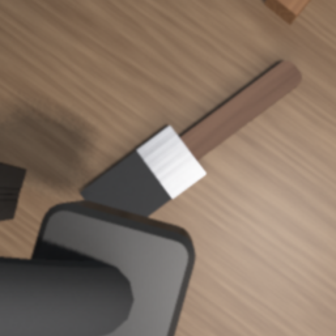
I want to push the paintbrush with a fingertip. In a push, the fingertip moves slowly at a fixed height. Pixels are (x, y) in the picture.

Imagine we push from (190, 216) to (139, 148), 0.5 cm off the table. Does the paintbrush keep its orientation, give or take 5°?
No.
